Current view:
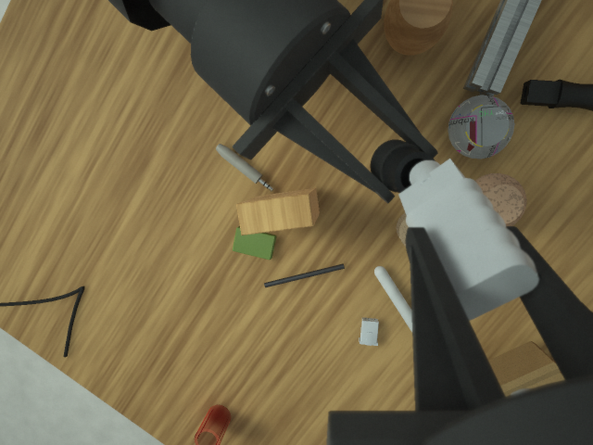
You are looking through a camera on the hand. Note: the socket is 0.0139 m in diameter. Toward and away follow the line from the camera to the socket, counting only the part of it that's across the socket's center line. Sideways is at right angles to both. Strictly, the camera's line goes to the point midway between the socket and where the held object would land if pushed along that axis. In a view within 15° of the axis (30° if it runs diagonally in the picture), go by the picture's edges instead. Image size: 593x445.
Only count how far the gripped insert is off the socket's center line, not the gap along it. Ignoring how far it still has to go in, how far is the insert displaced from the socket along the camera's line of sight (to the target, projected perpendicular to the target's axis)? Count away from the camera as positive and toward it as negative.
+1.9 mm

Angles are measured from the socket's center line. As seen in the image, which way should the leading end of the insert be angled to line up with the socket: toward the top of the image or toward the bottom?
bottom

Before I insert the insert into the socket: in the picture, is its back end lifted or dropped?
Dropped

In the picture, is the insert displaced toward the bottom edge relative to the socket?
No

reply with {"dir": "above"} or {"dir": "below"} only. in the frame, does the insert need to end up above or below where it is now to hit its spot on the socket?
{"dir": "below"}

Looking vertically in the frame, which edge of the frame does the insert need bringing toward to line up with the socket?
The bottom edge

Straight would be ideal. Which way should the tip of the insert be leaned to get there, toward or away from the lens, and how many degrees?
Toward the lens, 4°
